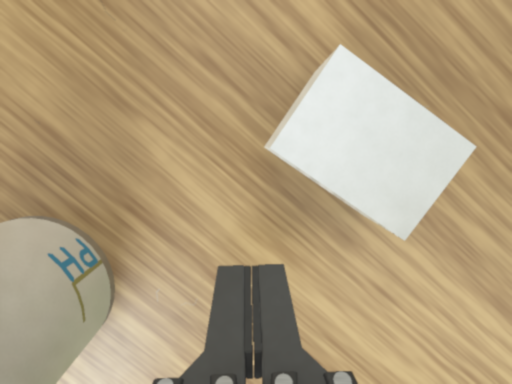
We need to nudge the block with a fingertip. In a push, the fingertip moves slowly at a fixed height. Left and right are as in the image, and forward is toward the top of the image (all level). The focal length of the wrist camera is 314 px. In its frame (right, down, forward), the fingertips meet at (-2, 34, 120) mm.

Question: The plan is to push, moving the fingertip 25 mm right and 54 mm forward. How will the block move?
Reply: It slides, and turns clockwise by about 30° (seen from above).

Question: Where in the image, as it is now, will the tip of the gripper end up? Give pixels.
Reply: (321, 137)

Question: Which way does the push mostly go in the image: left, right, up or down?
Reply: up

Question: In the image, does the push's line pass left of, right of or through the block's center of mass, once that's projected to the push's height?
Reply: Left of it

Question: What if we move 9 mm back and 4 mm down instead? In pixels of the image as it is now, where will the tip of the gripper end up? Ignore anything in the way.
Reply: (251, 297)
